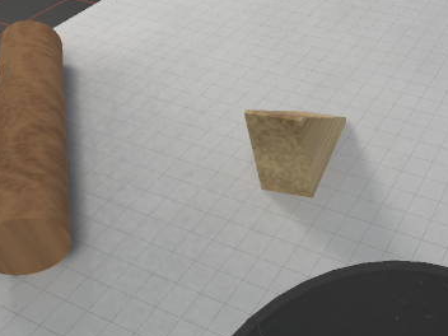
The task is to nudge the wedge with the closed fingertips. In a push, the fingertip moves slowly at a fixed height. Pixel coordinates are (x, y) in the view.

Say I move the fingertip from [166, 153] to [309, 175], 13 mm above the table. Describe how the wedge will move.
It slides, and turns counterclockwise by about 55° (seen from above).
